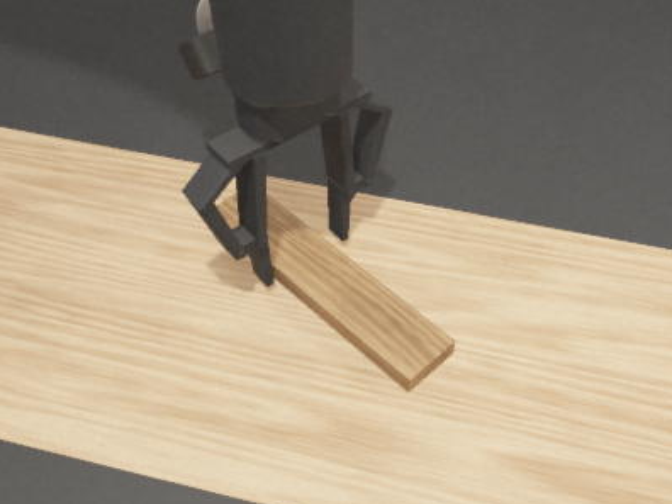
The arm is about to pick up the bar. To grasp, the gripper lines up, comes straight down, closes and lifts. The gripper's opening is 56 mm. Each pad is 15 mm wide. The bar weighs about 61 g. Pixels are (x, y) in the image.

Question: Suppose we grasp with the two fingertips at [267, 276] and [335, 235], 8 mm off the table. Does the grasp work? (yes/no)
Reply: yes
